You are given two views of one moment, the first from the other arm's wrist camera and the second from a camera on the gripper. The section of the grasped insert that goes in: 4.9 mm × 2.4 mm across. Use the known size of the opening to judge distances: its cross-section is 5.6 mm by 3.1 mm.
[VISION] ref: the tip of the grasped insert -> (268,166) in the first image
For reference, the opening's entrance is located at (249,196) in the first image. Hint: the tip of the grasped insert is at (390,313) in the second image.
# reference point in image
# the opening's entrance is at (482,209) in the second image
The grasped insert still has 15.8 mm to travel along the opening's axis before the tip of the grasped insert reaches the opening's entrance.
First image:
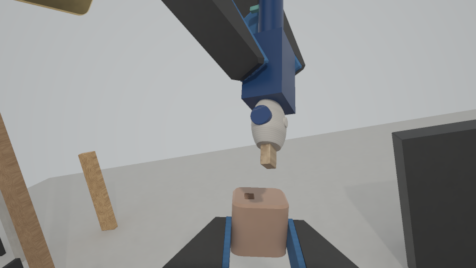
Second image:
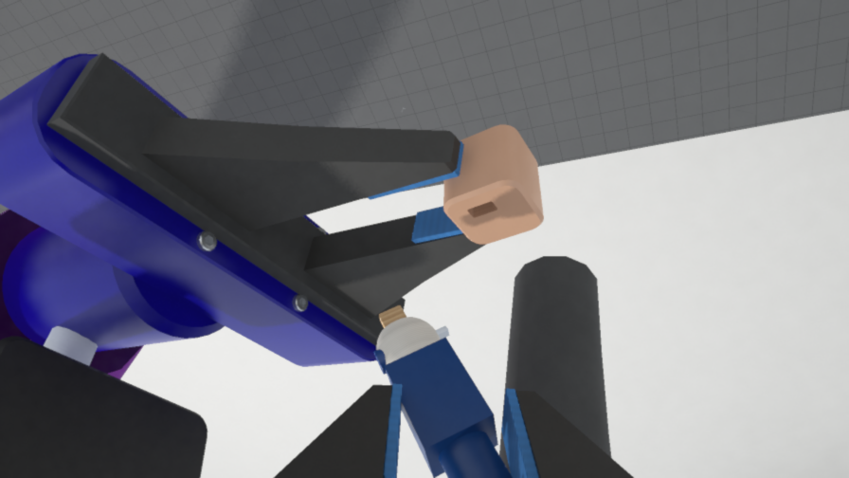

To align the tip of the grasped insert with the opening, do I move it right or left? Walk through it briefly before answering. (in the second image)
Tip at (390,313), opening at (482,209)
Gap along the axis ≈ 15.8 mm
Pushed straight in, it lands at (394,250)
Its miss has a component of 86.5 px left
Scale that way ≈ 4.73 px/mm
Offset = 86.5 / 4.73 = 18.3 mm
So: Right

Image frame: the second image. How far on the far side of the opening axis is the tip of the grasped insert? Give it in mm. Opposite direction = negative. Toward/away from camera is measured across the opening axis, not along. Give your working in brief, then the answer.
The second image: tip at (390,313), opening at (482,209)
The first image: tip at (268,166), opening at (249,196)
Let g be the gap along the axis, d the offset away from the second image's camera, and s the offset to the right in the second image
s ≈ -18.3 mm
In the second image it looks 20.4 mm out along the axis: 0.78 g + 0.63 d + 0.06 s = 20.4
In the first image it looks 7.0 mm out along the axis: 0.94 g - 0.16 d + 0.3 s = 7.0
Solving: g = 15.8 mm, d = 14.6 mm
So: 14.6

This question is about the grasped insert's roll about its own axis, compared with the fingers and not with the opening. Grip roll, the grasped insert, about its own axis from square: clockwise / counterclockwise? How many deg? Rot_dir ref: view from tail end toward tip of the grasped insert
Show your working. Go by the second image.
Across its tip, its midline runs from (379,317) to (401,308)
Square in the fingers, that would run from (379,316) to (401,310)
So it's rolled about 13° counterclockwise
So: Counterclockwise, 13 degrees

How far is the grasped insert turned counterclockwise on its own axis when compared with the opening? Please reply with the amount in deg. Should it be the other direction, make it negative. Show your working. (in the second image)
Across its tip, its midline runs from (379,317) to (401,308)
Matched to the opening, that would run from (381,320) to (399,305)
So it's rolled about 25° clockwise
So: -25

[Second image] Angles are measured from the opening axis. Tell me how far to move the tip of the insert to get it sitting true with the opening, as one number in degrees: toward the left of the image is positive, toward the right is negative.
-25°

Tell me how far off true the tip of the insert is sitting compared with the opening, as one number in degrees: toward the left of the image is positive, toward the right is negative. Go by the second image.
25°

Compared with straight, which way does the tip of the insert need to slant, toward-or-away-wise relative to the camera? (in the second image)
Toward the camera

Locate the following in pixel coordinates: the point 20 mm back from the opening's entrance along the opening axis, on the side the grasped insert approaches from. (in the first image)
(252,132)

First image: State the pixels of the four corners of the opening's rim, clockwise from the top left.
(244,192), (253,193), (254,199), (244,199)

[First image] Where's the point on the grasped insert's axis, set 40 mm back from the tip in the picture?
(270,25)

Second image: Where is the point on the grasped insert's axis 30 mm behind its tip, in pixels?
(454,430)

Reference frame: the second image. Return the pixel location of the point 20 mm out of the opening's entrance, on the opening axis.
(485,296)

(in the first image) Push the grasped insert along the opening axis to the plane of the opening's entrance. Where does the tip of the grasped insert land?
(265,230)

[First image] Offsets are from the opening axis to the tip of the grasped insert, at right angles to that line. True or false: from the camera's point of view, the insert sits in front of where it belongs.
True

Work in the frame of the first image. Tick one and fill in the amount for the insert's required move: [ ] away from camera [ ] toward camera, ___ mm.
Away from camera, 23.0 mm
